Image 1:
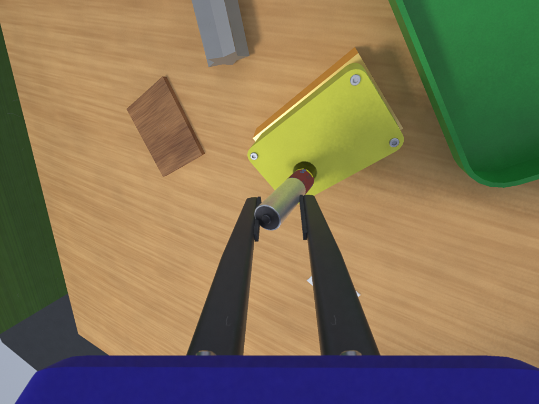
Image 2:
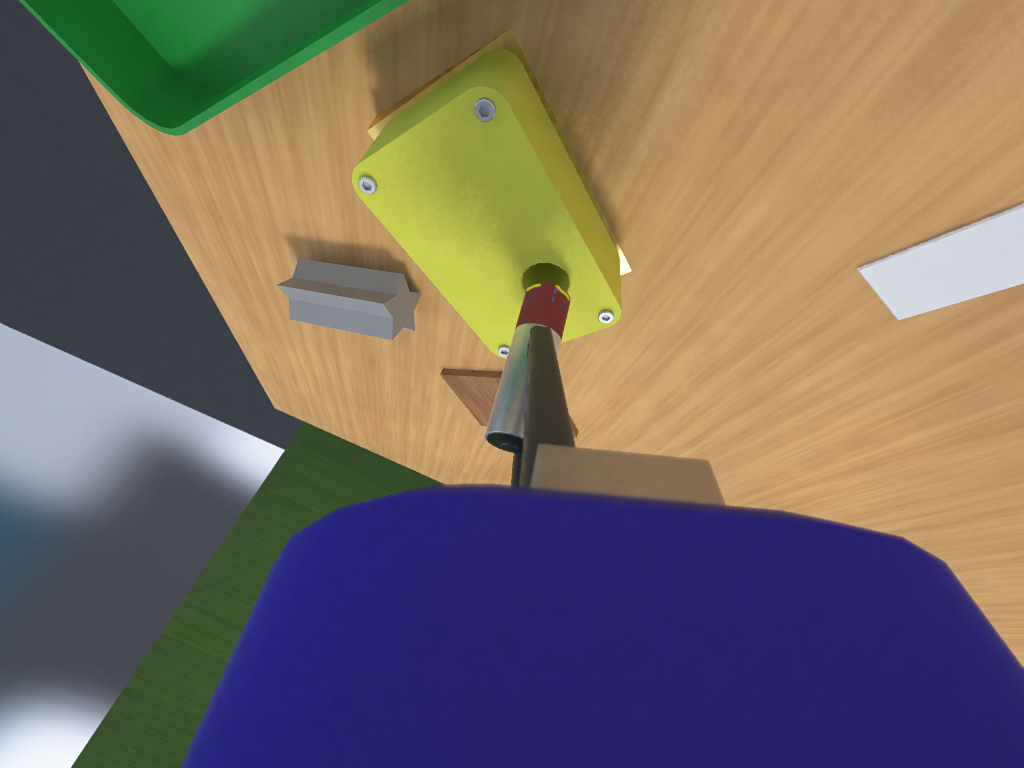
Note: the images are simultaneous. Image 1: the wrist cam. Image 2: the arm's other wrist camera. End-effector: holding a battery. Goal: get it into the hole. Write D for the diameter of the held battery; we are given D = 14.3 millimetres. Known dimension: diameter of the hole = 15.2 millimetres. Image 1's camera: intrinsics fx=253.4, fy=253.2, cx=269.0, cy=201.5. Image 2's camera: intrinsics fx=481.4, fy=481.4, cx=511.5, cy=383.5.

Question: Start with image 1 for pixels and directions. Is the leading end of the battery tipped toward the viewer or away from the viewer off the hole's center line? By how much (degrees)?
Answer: 2.1° away

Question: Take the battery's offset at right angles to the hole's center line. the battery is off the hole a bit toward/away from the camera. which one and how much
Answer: away, 1.3 mm

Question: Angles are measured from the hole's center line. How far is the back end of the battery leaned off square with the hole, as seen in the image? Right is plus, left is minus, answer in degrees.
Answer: -13.5°
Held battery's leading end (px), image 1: (303,179)
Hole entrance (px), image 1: (304,172)
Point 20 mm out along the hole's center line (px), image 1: (300,188)
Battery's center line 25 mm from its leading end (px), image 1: (287,196)
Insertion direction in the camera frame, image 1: [0.24, -0.55, 0.80]
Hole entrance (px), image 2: (545,283)
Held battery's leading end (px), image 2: (548,296)
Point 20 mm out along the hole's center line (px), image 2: (539,326)
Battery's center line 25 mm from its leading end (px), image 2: (530,364)
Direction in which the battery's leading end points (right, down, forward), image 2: [0.24, -0.86, 0.45]
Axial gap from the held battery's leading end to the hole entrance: 6.2 mm
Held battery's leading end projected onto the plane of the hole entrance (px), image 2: (549,284)
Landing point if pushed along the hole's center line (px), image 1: (304,174)

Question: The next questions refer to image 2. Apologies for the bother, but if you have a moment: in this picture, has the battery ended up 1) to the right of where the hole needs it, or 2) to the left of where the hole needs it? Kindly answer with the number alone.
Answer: 1

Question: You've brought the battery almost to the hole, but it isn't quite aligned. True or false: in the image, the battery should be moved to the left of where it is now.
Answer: True
